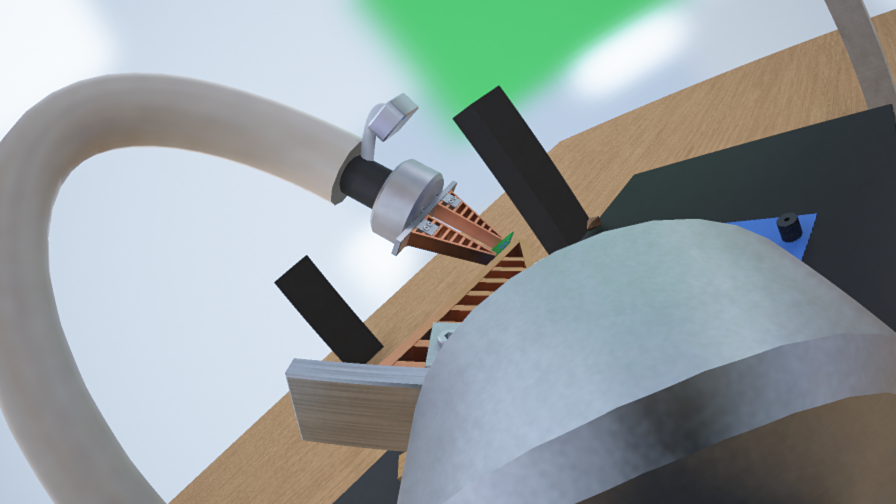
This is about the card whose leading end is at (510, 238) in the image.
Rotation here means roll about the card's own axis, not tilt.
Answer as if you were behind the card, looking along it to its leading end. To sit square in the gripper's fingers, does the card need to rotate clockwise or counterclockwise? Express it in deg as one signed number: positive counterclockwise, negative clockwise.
4
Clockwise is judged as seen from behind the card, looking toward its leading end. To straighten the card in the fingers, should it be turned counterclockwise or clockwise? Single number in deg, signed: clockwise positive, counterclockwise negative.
-4
